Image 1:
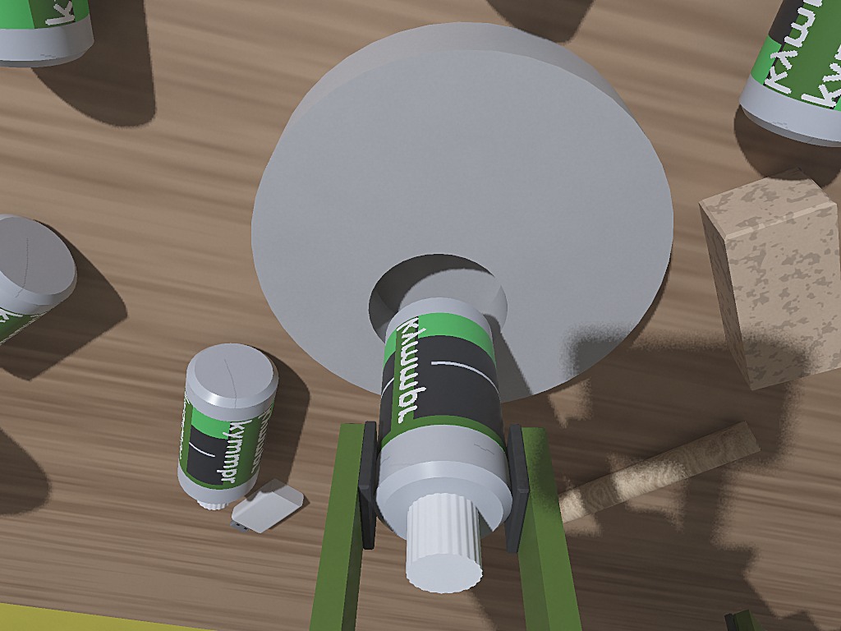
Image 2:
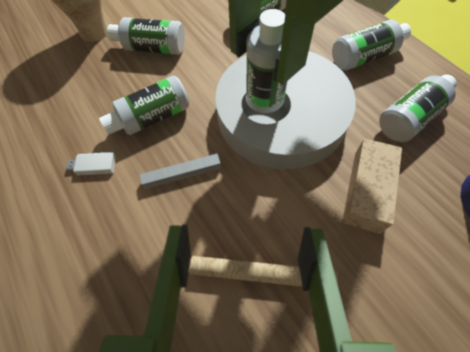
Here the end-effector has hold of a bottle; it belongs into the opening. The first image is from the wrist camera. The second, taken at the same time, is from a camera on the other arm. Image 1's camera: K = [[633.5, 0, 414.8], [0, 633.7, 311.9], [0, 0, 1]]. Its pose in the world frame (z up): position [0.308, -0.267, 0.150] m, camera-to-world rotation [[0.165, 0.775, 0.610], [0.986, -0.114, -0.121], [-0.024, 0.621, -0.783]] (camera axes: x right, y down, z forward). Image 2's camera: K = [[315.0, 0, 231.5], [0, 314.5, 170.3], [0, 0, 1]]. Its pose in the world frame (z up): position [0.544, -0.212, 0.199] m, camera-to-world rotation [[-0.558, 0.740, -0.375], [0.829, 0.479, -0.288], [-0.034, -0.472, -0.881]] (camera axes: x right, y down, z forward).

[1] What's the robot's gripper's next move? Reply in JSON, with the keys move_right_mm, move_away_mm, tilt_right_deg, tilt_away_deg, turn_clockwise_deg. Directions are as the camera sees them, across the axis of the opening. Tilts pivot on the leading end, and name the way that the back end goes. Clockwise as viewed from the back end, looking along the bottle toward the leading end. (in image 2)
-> {"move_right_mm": 1.2, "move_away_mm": 1.9, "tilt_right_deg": 0, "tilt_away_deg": 0, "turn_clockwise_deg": 0}
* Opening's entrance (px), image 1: (437, 312)
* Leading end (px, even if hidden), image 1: (438, 334)
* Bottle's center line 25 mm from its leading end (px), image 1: (440, 407)
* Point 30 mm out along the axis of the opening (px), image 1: (438, 395)
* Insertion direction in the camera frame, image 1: [0.02, -0.62, 0.78]
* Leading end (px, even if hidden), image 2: (264, 99)
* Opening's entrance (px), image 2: (266, 103)
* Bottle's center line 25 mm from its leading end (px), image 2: (267, 73)
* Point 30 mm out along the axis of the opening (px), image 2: (269, 72)
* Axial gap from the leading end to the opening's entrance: 6.4 mm
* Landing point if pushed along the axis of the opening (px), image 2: (264, 105)
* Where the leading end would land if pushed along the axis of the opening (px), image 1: (438, 318)
